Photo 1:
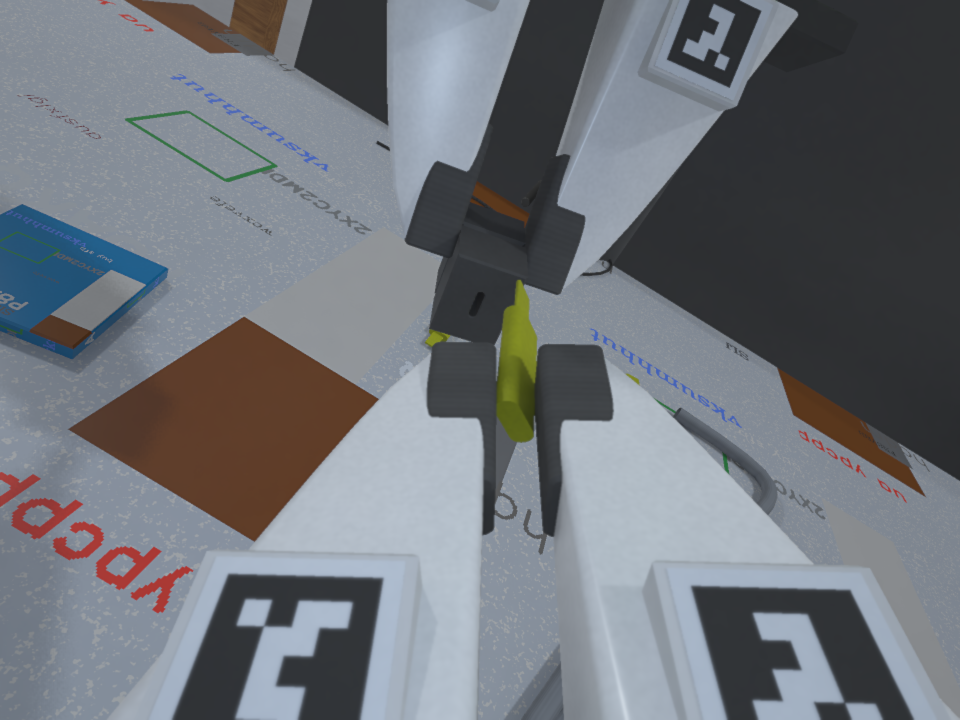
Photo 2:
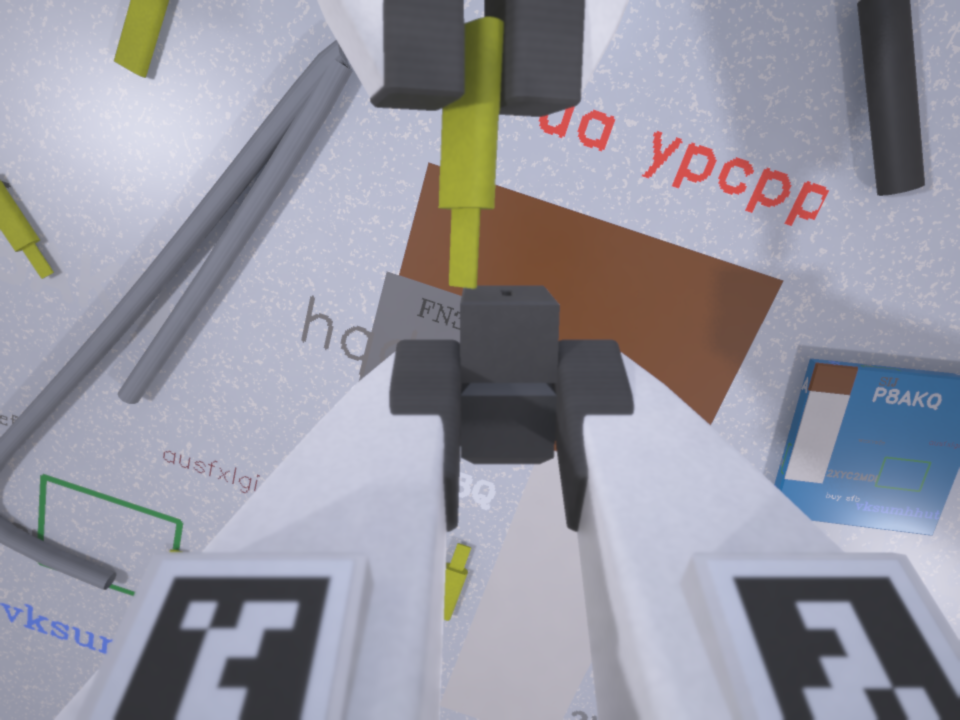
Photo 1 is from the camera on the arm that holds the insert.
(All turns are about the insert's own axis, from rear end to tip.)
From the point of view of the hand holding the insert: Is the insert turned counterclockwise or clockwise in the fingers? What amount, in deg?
24 degrees counterclockwise
